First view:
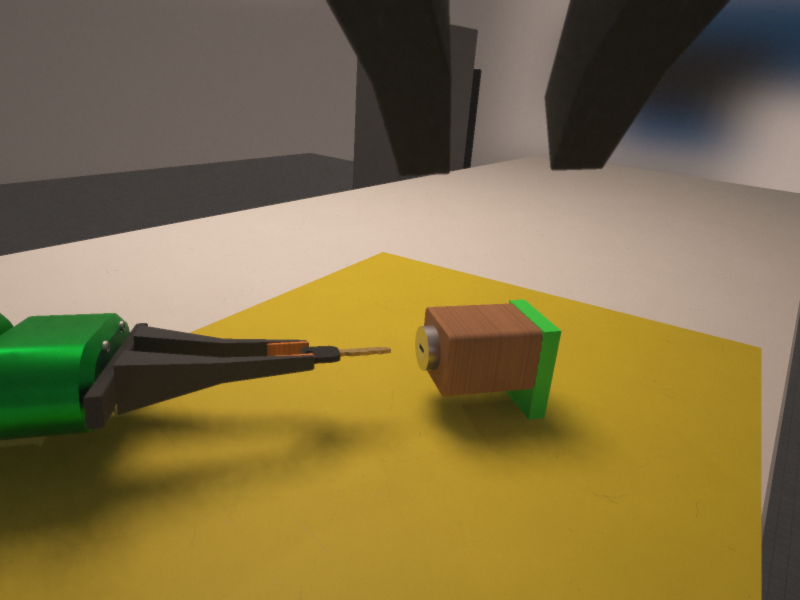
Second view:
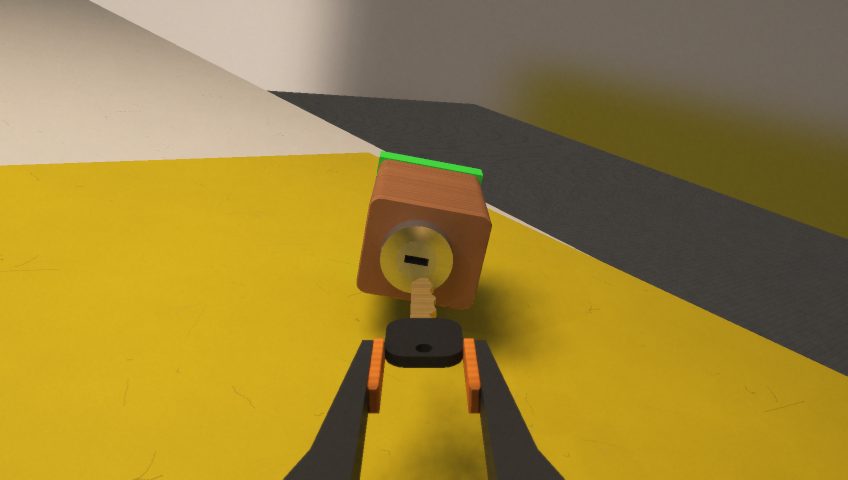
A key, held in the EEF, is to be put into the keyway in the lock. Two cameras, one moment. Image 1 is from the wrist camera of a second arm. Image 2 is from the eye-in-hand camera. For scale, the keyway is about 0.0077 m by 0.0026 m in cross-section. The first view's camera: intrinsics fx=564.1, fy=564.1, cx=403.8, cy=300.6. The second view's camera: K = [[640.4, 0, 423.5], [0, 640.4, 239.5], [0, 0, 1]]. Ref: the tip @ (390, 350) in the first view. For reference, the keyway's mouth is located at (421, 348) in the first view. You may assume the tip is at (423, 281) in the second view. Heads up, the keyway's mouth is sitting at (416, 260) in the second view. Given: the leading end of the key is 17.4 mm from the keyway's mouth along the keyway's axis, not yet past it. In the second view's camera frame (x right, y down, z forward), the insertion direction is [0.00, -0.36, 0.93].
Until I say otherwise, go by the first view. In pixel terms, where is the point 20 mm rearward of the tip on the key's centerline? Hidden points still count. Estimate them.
(351, 352)
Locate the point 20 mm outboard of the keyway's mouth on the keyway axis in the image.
(384, 350)
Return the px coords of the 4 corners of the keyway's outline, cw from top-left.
(419, 342), (424, 349), (423, 354), (419, 347)
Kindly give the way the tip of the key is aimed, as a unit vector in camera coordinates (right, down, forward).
[0.96, -0.04, 0.27]
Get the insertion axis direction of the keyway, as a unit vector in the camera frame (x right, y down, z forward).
[0.96, -0.04, 0.27]
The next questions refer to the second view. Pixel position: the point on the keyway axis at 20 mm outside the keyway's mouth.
(415, 287)
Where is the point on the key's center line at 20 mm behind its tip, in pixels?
(423, 312)
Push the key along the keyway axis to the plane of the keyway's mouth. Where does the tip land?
(424, 258)
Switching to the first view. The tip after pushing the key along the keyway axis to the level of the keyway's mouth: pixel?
(423, 348)
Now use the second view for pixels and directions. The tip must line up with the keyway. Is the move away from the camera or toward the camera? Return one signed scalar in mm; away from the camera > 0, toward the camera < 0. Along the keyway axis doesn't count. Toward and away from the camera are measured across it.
1
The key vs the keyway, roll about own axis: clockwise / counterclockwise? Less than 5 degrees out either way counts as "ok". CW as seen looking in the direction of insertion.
counterclockwise
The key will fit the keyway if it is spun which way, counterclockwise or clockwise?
clockwise
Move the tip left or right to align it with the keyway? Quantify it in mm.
2 mm left
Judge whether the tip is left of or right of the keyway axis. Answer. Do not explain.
right
